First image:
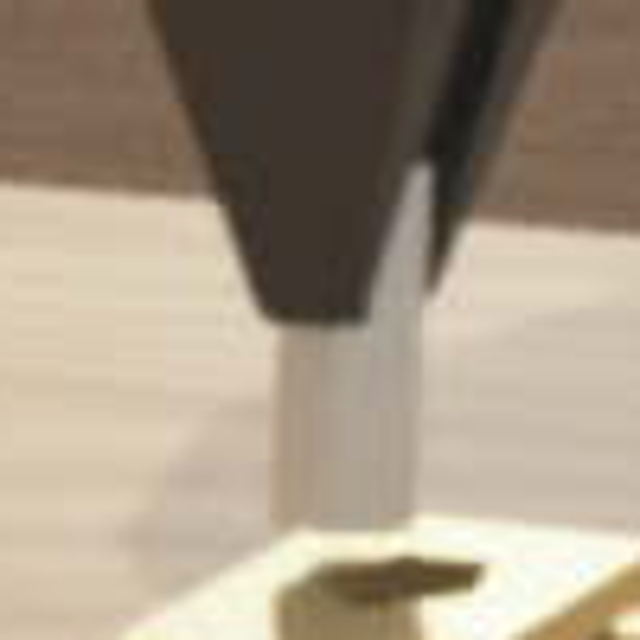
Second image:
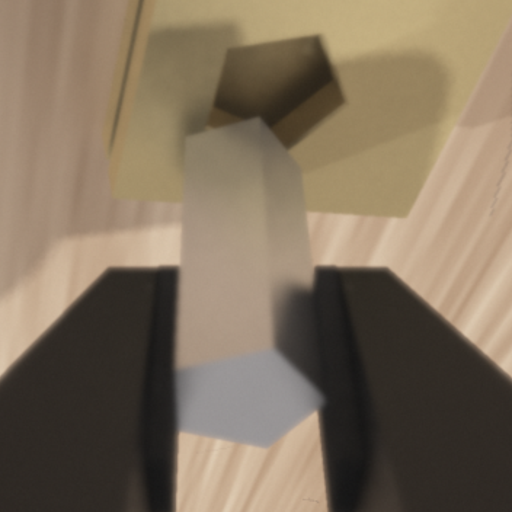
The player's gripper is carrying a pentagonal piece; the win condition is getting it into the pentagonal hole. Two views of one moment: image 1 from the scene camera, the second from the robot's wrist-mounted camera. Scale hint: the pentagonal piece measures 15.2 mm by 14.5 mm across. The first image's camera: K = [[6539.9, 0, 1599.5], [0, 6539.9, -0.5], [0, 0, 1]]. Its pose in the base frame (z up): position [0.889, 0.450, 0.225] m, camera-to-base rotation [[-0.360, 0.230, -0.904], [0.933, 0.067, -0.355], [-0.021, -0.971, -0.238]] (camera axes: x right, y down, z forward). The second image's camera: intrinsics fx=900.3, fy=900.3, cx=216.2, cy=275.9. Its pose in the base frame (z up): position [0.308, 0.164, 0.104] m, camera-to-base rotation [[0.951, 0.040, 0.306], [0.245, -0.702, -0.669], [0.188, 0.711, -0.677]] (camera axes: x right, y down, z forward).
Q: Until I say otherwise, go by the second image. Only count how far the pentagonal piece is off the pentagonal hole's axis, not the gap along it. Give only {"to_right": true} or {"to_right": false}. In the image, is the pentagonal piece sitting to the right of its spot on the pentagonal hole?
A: {"to_right": false}
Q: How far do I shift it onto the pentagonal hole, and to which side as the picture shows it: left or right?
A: 8 mm to the right
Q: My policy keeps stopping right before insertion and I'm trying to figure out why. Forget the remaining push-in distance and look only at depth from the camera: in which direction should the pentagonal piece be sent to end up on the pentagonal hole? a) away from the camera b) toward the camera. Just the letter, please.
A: b
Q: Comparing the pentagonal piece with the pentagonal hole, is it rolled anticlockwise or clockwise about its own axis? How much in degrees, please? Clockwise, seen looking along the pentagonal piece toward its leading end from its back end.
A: Anticlockwise, 14°
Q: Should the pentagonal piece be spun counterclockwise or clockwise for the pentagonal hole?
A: Clockwise
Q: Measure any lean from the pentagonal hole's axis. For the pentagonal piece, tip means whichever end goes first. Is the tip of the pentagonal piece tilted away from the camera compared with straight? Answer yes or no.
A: yes
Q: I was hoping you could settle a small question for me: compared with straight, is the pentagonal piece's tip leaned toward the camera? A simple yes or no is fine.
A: No
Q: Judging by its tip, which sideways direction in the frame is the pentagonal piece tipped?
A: Right
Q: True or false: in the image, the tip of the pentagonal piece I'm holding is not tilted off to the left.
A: True
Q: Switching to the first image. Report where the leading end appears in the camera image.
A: [349, 527]
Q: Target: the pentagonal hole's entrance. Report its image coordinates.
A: [408, 579]
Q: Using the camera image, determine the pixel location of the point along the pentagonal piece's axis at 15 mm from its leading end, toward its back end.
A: [355, 380]
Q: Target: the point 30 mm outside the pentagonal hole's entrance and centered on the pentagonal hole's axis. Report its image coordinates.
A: [389, 293]
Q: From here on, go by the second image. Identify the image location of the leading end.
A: [237, 167]
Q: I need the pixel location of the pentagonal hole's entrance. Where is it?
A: [277, 96]
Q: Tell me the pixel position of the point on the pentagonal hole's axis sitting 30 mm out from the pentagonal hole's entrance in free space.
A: [346, 267]
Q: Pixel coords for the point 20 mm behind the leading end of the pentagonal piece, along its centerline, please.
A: [240, 276]
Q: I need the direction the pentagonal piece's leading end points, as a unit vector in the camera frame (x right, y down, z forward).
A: [0.00, -0.69, 0.73]
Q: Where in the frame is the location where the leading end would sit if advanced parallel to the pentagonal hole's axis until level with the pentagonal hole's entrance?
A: [232, 150]
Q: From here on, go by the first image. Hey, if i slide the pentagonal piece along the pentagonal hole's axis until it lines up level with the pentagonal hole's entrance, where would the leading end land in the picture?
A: [351, 560]
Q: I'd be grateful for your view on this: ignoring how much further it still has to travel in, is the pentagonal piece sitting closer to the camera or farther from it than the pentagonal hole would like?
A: farther
